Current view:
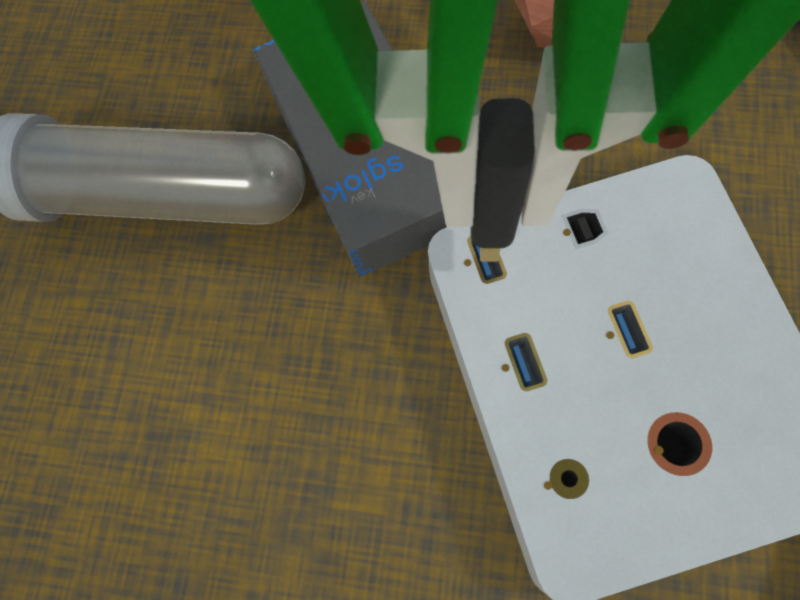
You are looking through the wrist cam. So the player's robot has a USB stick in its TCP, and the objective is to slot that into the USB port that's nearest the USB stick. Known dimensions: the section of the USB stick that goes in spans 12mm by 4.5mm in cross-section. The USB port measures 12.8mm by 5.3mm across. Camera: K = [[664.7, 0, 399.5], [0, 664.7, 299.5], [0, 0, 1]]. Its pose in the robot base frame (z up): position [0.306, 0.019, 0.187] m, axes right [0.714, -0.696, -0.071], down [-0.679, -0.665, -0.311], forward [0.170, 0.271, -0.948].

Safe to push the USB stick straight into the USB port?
Not yet. Roll the USB stick 18° counterclockwise, as seen from its top. Then guide it straight in.
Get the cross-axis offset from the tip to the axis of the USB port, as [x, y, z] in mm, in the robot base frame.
[-0.1, -0.3, 0.0]
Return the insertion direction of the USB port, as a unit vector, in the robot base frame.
[0.00, 0.00, -1.00]
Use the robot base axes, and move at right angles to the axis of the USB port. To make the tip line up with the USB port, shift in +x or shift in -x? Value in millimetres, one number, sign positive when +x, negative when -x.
-0.1
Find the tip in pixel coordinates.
(488, 239)
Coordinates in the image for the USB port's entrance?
(486, 257)
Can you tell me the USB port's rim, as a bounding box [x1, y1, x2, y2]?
[470, 233, 504, 281]
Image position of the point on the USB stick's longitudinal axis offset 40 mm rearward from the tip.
(502, 159)
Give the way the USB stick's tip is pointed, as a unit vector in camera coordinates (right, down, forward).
[0.06, 0.31, 0.95]
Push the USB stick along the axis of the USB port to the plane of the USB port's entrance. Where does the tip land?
(486, 256)
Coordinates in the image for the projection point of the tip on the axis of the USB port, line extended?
(489, 240)
